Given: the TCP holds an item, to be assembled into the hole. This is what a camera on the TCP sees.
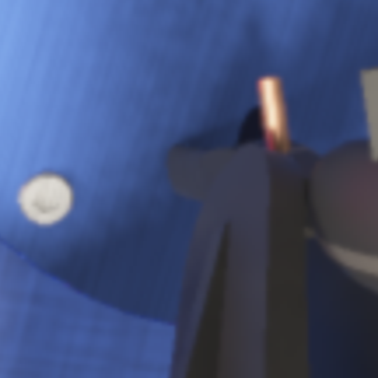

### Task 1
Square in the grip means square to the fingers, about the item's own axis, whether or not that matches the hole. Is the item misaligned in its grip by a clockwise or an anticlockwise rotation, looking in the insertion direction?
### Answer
Anticlockwise
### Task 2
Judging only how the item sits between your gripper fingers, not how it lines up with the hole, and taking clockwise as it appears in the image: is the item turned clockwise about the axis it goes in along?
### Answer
No
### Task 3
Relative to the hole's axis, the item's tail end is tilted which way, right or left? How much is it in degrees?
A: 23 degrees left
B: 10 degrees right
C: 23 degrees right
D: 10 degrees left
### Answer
B
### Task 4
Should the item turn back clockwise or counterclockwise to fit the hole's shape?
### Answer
clockwise
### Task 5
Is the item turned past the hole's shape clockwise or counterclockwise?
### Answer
counterclockwise
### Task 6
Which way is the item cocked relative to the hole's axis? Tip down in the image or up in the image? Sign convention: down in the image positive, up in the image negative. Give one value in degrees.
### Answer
9
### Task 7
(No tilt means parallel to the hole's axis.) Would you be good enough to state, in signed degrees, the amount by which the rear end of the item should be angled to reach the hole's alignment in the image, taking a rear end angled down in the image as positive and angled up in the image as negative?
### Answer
+9°
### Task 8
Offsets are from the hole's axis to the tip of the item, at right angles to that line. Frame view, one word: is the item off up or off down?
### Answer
down
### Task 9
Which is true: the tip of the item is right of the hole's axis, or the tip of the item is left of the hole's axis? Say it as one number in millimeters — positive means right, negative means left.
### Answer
-10.0
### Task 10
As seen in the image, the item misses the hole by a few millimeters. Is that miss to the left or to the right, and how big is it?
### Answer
To the left, 10.0 mm
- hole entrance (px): (252, 132)
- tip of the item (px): (177, 169)
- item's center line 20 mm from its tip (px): (243, 184)
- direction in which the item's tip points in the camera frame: [-0.47, 0.05, 0.88]
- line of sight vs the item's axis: 22 degrees
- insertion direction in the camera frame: [-0.32, -0.13, 0.94]
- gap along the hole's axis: 0.7 mm
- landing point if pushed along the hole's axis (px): (176, 168)
